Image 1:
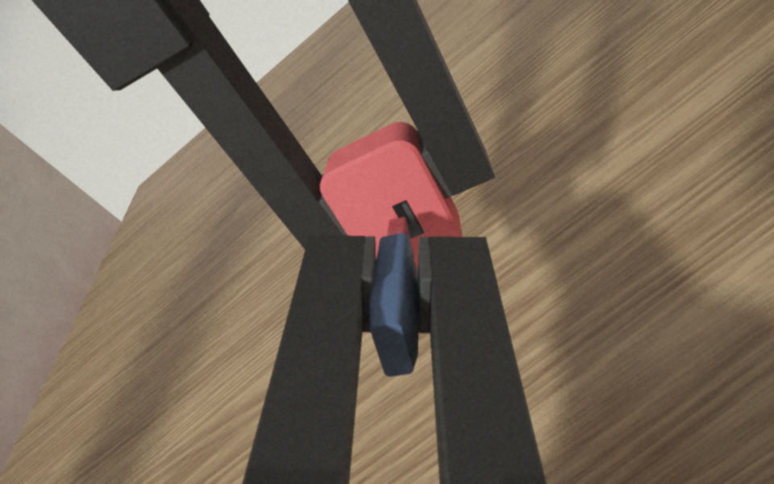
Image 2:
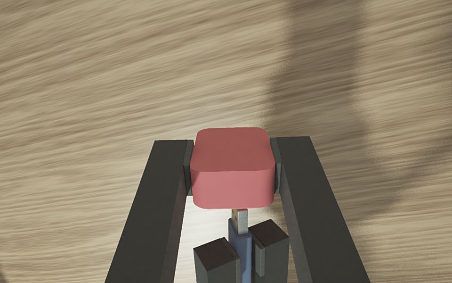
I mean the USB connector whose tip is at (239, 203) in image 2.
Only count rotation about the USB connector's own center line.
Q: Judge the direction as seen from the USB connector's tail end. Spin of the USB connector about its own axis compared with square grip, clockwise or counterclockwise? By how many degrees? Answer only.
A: counterclockwise, 14.1°
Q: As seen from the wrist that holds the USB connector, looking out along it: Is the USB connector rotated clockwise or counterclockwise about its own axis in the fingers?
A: counterclockwise
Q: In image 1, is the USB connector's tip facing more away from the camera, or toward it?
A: away
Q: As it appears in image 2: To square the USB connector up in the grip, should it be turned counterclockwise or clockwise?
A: counterclockwise
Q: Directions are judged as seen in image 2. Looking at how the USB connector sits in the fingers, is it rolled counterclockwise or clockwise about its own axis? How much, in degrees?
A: clockwise, 14.1°
